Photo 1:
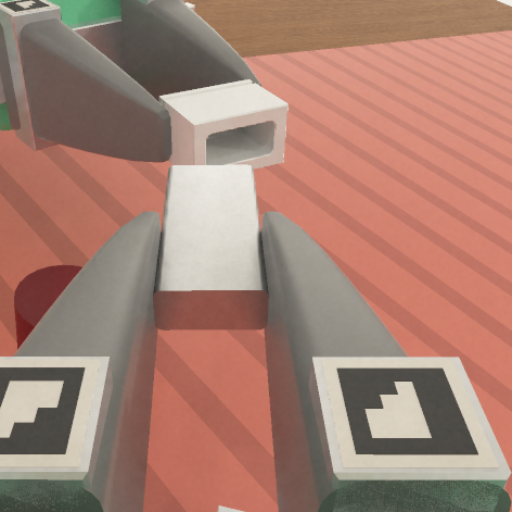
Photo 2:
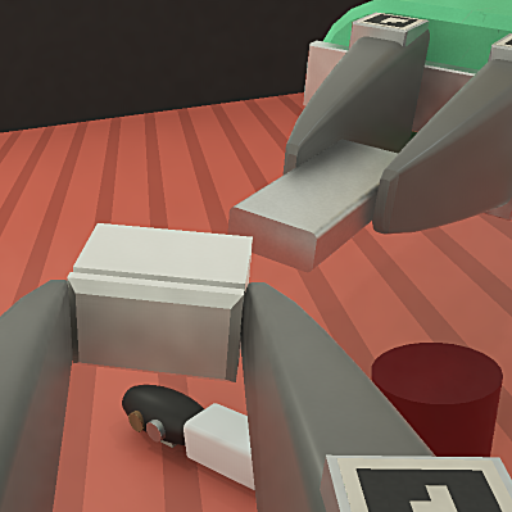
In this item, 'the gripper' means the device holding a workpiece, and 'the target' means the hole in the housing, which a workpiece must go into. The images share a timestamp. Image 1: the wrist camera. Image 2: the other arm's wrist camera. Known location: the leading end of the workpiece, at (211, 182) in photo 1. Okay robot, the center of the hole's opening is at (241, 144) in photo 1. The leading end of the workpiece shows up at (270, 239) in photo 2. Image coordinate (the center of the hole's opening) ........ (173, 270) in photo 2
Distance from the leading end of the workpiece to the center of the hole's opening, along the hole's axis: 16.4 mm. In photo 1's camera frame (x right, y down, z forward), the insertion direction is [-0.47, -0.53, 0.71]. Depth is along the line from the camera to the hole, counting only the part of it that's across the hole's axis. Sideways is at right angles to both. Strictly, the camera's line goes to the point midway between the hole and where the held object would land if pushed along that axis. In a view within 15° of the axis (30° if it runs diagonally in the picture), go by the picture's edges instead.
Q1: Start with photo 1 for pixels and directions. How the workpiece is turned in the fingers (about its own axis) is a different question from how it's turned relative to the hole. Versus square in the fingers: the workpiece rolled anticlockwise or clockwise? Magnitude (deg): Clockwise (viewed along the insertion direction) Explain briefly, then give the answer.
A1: Across its tip, its midline runs from (168, 182) to (253, 181)
Square in the fingers, that would run from (168, 182) to (253, 182)
So it's rolled about 0°
So: 0°
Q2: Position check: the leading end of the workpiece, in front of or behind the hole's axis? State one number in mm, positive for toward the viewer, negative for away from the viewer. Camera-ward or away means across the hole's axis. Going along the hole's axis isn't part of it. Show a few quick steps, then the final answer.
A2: Photo 1: tip at (211, 182), hole at (241, 144)
Photo 2: tip at (270, 239), hole at (173, 270)
Let g be the gap along the axis, d the offset away from photo 1's camera, and s the offset downward in photo 1
s ≈ 12.7 mm
In photo 1 it looks -0.5 mm out along the axis: 0.63 g + 0.77 d - 0.04 s = -0.5
In photo 2 it looks 12.8 mm out along the axis: 0.5 g - 0.75 d - 0.43 s = 12.8
Solving: g = 16.4 mm, d = -13.4 mm
So: 13.4
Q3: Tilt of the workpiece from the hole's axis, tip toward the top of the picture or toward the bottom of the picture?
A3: Up
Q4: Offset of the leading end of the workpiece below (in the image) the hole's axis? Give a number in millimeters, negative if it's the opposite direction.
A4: 12.7
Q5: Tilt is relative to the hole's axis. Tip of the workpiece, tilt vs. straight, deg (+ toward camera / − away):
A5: -21°
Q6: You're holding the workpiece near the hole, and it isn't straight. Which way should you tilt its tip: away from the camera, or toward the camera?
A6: toward
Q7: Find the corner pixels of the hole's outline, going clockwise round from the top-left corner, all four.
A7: (206, 135), (275, 120), (273, 153), (206, 169)
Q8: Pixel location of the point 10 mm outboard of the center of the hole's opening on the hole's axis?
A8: (259, 159)
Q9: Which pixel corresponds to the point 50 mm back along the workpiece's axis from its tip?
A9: (210, 305)
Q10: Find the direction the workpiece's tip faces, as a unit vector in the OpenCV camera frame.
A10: [0.00, -0.58, 0.81]
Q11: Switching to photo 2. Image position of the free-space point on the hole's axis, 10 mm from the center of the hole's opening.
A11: (180, 247)
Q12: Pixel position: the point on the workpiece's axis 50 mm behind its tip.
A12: (370, 167)
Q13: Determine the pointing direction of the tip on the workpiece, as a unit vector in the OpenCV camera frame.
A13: [-0.61, 0.44, -0.66]
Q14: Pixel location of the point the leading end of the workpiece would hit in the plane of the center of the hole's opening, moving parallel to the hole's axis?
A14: (265, 276)
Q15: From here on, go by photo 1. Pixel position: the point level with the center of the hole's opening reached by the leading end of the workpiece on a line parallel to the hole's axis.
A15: (182, 156)
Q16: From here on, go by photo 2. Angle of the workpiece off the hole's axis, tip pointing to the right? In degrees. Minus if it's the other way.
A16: -27
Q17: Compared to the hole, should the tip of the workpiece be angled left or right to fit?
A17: Right.
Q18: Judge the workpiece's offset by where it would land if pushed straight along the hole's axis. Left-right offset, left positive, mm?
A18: -18.1 mm
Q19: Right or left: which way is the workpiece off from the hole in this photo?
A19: It's off to the right.
